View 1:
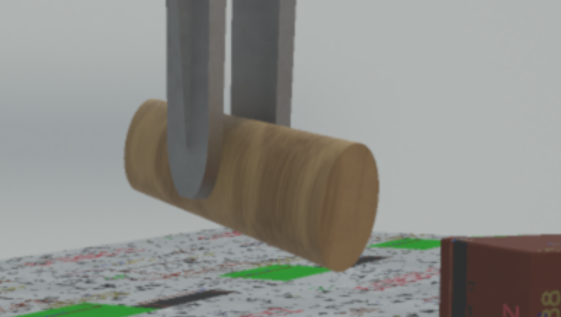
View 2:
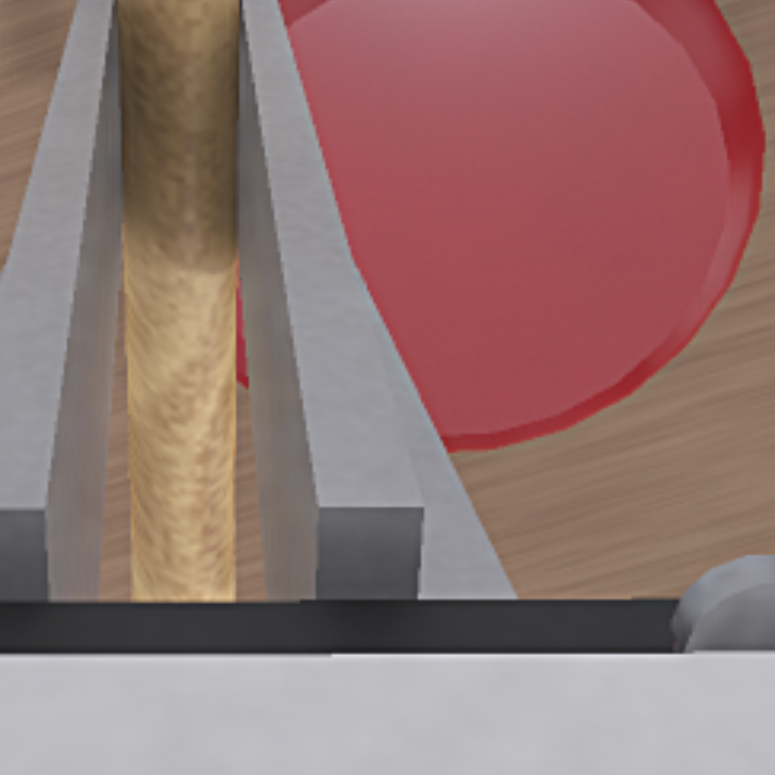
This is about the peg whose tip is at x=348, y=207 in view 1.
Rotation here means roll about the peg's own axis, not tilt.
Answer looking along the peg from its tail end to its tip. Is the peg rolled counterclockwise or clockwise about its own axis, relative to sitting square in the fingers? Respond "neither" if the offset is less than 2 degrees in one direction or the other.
counterclockwise

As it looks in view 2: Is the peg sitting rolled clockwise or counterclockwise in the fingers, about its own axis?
counterclockwise

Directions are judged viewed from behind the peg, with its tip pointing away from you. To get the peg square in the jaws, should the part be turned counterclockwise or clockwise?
clockwise

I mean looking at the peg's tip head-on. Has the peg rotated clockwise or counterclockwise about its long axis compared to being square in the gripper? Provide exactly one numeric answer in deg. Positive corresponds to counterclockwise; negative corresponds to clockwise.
-9

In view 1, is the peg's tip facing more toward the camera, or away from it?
toward
